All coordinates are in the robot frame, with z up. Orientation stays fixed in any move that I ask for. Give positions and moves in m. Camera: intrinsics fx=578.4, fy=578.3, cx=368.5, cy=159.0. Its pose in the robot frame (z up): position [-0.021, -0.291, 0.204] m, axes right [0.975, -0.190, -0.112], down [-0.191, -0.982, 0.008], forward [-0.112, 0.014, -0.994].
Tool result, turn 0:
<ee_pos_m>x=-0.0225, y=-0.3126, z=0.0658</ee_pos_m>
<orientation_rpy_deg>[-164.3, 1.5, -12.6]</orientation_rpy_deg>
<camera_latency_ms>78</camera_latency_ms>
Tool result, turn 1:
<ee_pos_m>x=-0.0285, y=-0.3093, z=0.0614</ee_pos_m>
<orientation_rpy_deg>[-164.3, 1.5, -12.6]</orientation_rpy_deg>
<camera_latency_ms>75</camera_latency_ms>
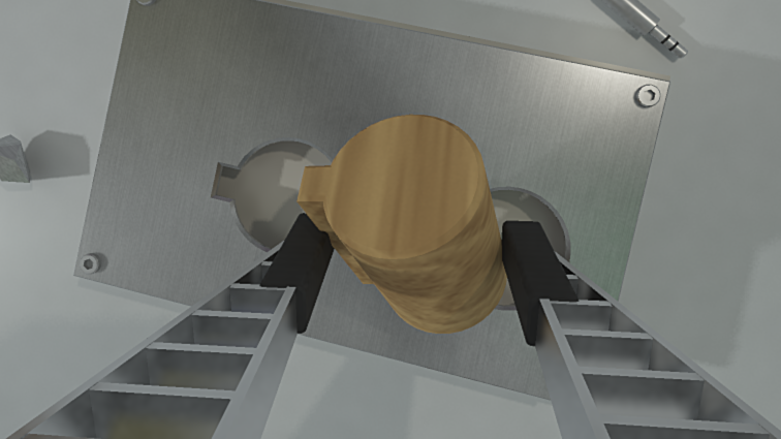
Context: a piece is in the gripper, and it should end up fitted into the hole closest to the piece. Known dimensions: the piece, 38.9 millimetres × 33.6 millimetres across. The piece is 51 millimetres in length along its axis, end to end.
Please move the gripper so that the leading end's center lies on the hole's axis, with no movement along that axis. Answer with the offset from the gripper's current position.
x=0.0188, y=0.0010, z=0.0000

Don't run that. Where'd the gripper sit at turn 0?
x=-0.0225, y=-0.3126, z=0.0658
